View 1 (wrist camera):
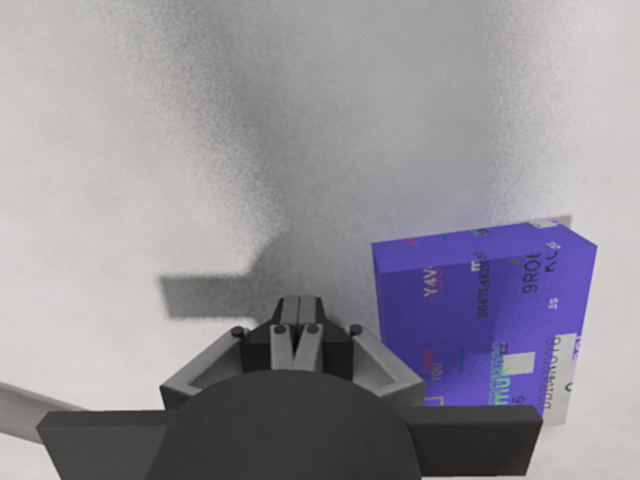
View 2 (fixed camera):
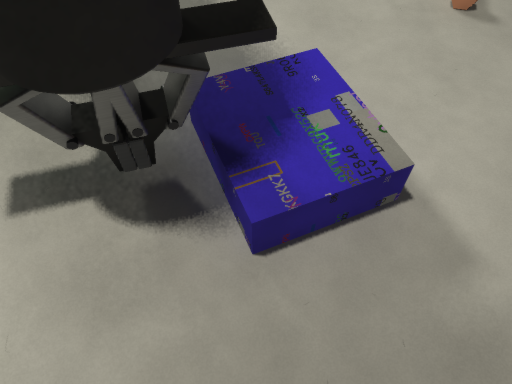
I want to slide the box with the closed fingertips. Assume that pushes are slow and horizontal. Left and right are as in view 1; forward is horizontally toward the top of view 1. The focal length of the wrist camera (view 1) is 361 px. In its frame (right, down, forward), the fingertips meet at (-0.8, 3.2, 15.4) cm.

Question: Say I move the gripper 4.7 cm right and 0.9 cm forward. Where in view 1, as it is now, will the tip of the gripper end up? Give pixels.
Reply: (414, 297)

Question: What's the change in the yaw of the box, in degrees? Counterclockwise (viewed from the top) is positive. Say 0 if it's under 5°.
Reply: -17
